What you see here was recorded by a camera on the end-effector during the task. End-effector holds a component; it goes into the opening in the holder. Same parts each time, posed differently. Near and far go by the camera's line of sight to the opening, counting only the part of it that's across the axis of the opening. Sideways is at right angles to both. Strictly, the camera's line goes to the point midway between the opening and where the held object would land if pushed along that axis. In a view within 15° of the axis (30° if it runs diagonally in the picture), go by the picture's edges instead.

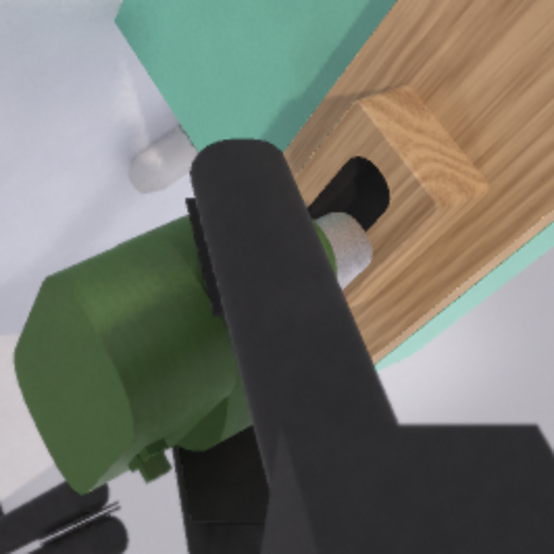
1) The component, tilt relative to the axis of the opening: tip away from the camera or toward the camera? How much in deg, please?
Toward, 4°

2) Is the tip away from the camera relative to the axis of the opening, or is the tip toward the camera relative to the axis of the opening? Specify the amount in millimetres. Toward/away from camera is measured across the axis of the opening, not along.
Toward, 1.8 mm

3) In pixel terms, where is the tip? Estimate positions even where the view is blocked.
(327, 263)

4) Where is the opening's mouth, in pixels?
(339, 215)

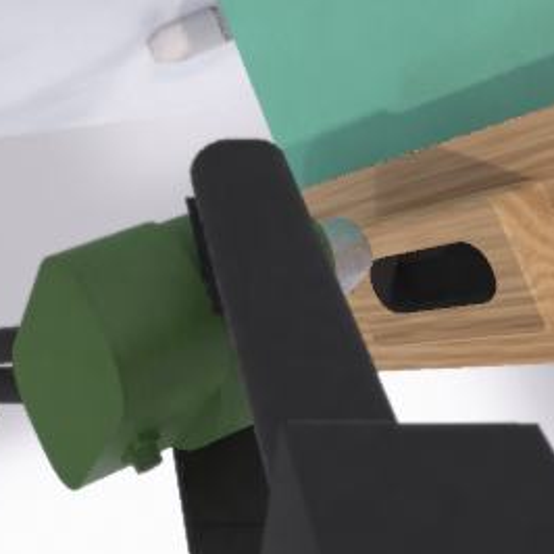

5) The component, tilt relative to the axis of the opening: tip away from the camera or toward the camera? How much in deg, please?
Toward, 4°

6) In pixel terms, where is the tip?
(329, 272)

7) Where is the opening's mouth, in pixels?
(428, 279)

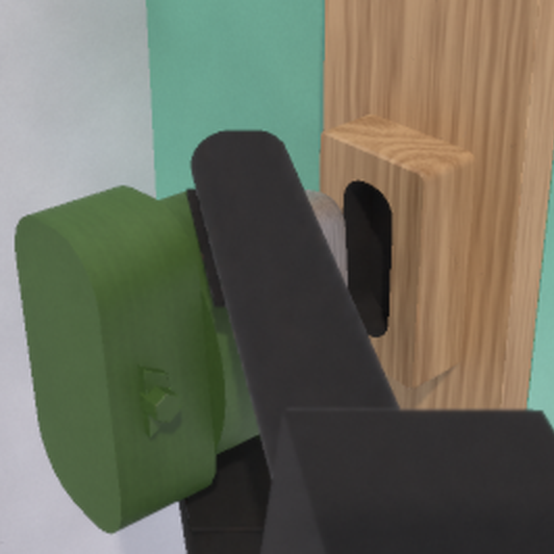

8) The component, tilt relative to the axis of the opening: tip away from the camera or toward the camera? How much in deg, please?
0°

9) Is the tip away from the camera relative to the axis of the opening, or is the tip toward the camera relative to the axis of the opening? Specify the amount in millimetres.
Away, 1.7 mm

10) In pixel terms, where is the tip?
(326, 268)

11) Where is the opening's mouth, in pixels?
(365, 260)

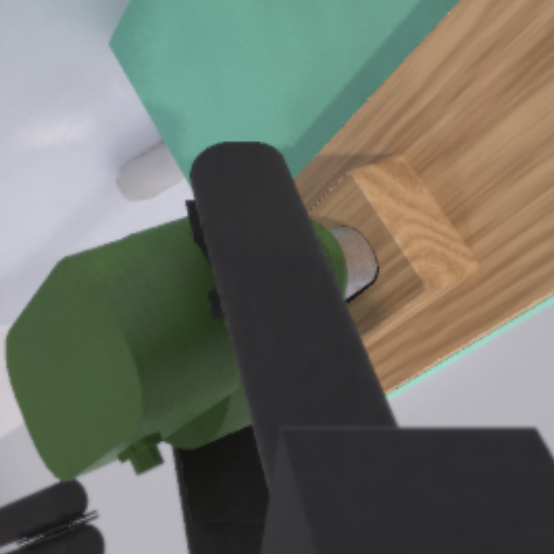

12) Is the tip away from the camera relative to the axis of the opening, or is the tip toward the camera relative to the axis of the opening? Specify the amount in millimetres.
Toward, 3.9 mm

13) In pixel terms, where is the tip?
(326, 277)

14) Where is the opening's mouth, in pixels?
(327, 279)

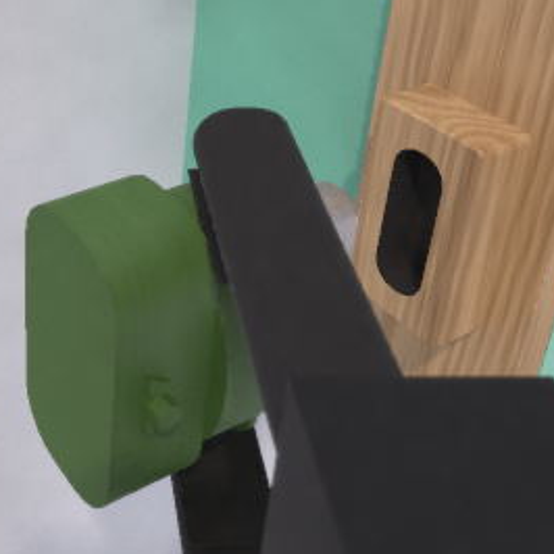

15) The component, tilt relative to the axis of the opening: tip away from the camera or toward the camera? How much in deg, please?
0°

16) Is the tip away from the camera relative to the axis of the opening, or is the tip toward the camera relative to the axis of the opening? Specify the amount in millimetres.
0.0 mm

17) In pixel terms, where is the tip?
(329, 255)

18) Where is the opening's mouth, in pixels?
(407, 223)

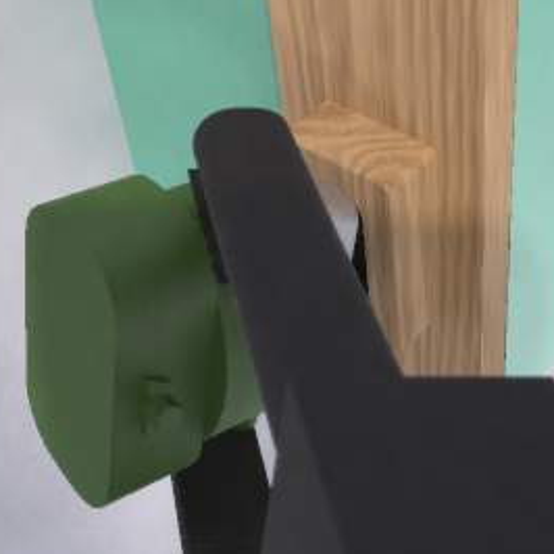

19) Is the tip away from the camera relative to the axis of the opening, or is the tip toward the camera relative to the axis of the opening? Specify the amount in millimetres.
Toward, 3.6 mm

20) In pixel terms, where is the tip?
(329, 255)

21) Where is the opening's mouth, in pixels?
(340, 247)

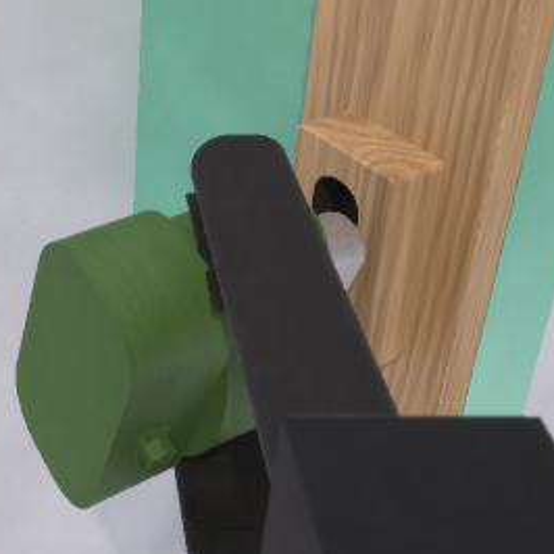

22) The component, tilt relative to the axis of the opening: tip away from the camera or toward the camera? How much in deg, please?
0°

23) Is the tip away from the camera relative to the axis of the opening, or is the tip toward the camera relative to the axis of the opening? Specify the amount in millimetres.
Toward, 2.9 mm

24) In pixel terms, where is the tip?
(325, 275)

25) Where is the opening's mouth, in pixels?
(328, 250)

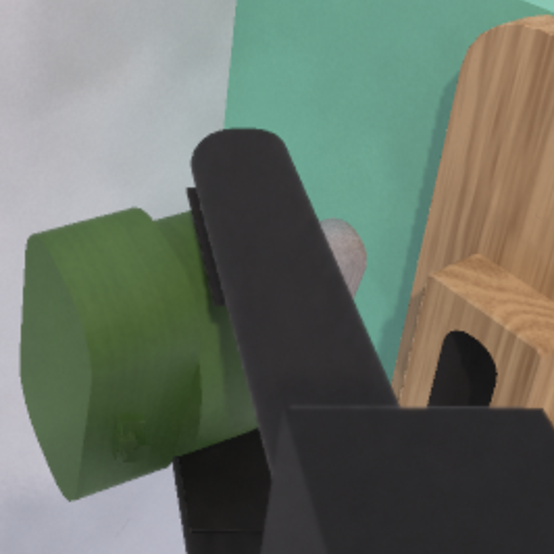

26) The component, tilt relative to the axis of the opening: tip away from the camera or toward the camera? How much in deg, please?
Toward, 6°

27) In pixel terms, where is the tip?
(334, 283)

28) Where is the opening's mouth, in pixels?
(457, 405)
